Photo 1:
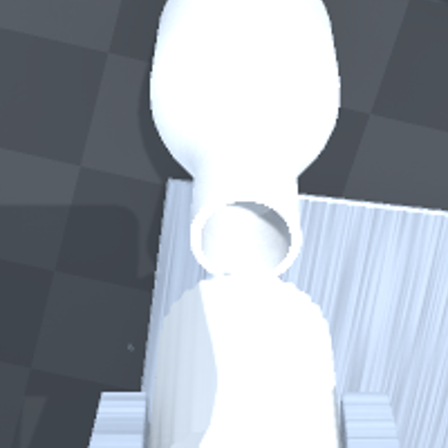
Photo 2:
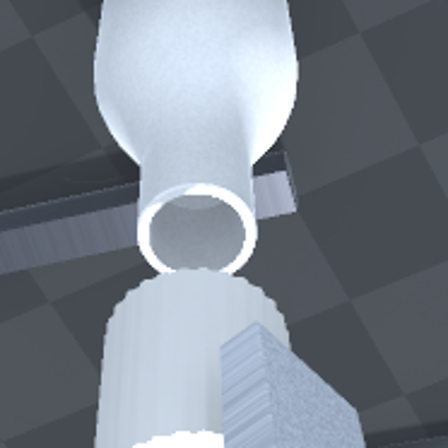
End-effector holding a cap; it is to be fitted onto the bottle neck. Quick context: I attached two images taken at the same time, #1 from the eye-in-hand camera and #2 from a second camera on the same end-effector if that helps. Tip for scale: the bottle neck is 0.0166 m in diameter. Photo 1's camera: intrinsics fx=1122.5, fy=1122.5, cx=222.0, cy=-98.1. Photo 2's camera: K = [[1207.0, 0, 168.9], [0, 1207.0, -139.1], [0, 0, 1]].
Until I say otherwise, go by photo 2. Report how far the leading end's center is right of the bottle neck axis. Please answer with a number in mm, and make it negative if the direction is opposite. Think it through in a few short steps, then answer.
Leading end at (196, 343), bottle neck at (196, 235)
Gap along the axis ≈ 21.3 mm
Pushed straight on, it lands at (196, 233)
Its miss has a component of 0.7 px left
Scale that way ≈ 7.22 px/mm
Offset = 0.7 / 7.22 = 0.1 mm
Answer: -0.1
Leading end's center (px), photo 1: (244, 343)
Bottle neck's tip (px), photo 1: (245, 239)
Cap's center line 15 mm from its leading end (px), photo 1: (245, 433)
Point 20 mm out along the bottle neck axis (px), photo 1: (246, 334)
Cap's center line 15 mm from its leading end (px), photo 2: (197, 440)
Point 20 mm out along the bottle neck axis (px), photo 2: (197, 338)
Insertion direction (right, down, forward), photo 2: [0.02, -0.34, 0.94]
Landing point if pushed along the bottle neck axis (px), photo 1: (244, 241)
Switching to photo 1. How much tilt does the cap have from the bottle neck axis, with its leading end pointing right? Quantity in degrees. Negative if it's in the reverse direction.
0
